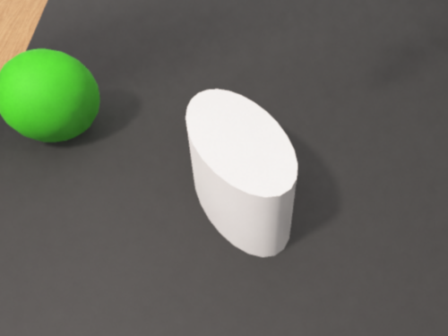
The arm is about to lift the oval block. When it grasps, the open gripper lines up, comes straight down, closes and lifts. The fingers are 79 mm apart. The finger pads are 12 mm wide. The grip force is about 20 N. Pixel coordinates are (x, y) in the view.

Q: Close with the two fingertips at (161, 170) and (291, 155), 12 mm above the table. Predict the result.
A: It's held firmly, and lifts cleanly.
